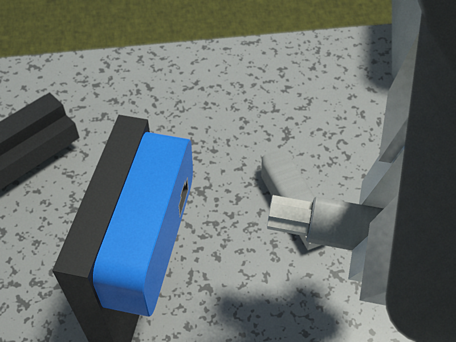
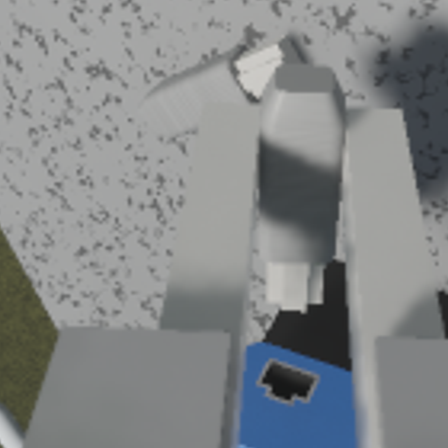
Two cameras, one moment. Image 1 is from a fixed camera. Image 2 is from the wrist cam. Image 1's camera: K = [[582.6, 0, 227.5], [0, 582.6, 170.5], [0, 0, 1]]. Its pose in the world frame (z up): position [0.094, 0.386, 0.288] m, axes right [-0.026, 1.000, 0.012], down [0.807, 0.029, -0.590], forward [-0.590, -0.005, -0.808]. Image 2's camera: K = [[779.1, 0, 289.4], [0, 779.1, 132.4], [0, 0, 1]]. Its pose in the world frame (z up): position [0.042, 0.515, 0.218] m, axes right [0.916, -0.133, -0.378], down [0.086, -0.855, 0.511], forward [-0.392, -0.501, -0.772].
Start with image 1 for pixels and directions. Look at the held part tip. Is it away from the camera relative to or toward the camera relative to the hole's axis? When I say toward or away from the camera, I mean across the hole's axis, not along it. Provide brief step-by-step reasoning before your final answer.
Image 1: tip at [269, 212], hole at [183, 197]
Image 2: tip at [294, 292], hole at [288, 380]
Let g be the gap along the axis, d the offset away from image 1's camera, and s the offset downward in image 1
s ≈ -0.3 mm
In image 1 it looks 32.1 mm out along the axis: 0.98 g + 0.18 d = 32.1
In image 2 it looks 18.1 mm out along the axis: 0.62 g + 0.77 d + 0.17 s = 18.1
Solving: g = 33.4 mm, d = -3.3 mm
Answer: toward
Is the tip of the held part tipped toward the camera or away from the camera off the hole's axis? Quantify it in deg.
0 degrees
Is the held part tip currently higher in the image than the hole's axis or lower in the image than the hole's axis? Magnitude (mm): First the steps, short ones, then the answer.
Tip at [269, 212], hole at [183, 197]
Gap along the axis ≈ 33.2 mm
Pushed straight in, it lands at [182, 196]
Its miss has a component of 0.7 px up in the image
Scale that way ≈ 2.65 px/mm
Offset = 0.7 / 2.65 = 0.3 mm
Answer: higher, 0.3 mm
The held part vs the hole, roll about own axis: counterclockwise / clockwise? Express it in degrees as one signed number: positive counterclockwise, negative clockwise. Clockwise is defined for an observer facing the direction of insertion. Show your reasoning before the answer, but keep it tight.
Across its tip, its midline runs from [266, 227] to [272, 197]
Matched to the hole, that would run from [267, 225] to [272, 199]
So it's rolled about 21° counterclockwise
Answer: +21
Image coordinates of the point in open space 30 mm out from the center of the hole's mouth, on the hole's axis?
[261, 211]
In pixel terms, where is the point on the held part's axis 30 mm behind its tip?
[351, 226]
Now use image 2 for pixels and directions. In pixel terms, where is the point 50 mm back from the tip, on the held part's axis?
[303, 95]
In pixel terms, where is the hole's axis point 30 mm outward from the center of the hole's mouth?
[292, 292]
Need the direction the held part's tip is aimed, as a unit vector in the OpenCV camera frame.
[-0.03, 0.83, 0.56]
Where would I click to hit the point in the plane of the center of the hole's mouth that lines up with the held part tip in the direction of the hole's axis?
[289, 390]
